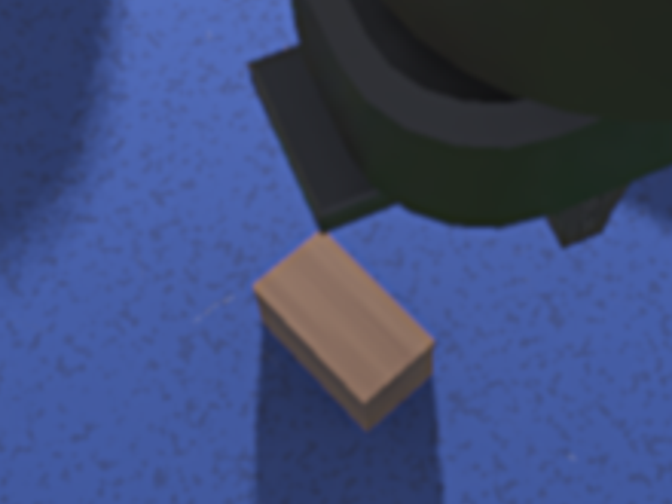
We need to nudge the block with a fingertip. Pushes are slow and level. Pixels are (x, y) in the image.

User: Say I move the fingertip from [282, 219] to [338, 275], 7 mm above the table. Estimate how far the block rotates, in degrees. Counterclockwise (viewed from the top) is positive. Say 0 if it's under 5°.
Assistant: -17
